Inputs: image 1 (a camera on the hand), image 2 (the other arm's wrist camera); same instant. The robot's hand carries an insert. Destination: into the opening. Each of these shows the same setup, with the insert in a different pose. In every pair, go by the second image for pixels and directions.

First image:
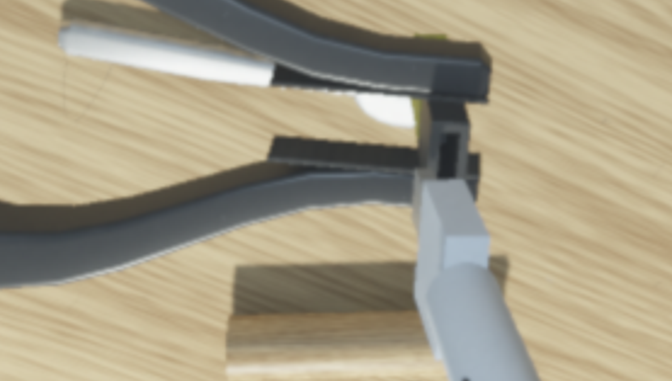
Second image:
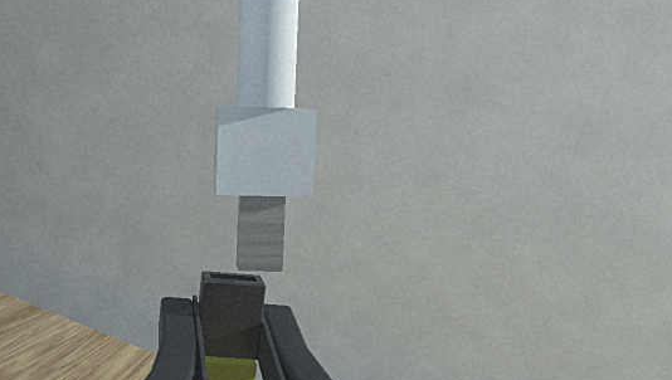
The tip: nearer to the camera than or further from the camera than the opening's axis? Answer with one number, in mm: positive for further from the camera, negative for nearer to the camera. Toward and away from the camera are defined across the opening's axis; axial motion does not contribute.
-4
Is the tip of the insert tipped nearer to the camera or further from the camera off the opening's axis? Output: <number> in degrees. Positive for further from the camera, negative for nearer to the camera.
-4.3
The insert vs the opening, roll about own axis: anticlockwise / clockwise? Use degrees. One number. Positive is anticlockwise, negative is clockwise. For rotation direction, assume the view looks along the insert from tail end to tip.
0.0
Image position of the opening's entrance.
[233, 277]
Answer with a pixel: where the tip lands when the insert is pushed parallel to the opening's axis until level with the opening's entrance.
[257, 286]

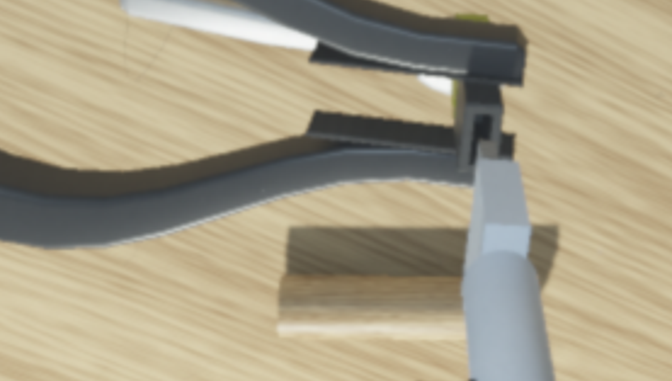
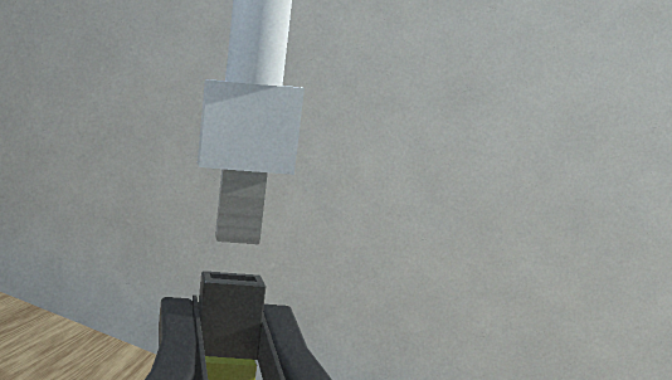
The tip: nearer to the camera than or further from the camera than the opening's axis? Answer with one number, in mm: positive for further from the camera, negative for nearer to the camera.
0
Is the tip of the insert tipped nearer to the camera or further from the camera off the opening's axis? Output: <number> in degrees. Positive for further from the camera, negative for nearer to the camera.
0.0
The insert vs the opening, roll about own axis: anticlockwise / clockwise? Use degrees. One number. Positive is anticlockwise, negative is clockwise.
0.0
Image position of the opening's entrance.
[233, 277]
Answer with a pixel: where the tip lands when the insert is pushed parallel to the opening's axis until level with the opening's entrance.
[233, 277]

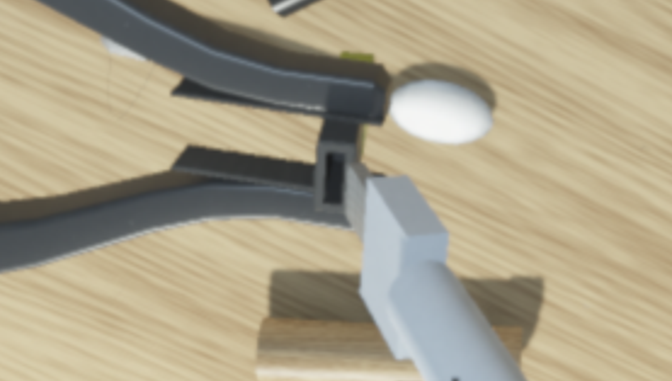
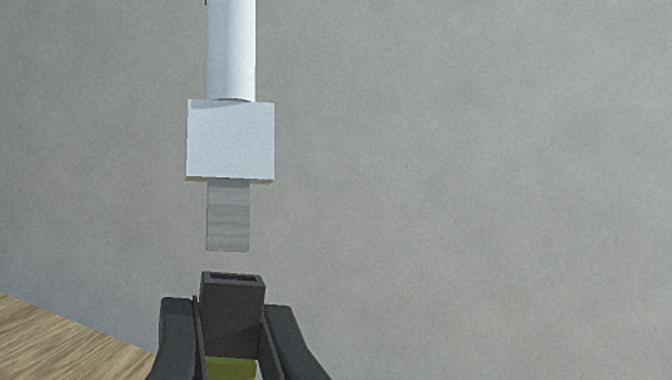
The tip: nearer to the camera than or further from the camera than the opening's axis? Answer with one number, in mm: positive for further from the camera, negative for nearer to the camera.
+3
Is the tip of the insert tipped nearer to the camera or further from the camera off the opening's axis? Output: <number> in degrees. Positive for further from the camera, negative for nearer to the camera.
-21.0
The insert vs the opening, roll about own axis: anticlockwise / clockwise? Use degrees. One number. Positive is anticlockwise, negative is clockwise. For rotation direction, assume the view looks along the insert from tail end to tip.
0.0
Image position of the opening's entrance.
[233, 277]
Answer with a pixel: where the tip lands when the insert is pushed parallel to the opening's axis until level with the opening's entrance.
[225, 271]
